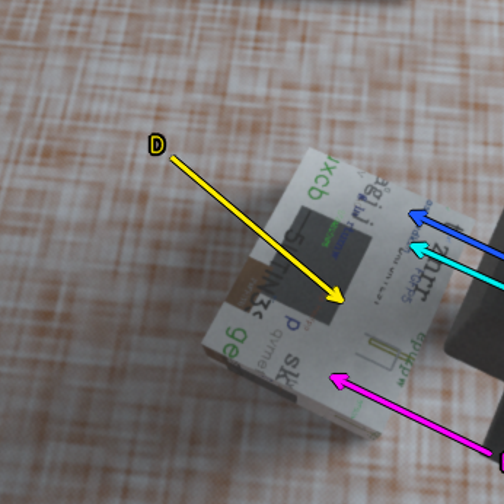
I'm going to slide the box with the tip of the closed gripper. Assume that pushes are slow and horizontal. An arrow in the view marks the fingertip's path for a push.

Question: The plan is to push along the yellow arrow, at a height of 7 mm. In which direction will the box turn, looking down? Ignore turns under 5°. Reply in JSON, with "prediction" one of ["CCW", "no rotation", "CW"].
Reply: {"prediction": "no rotation"}
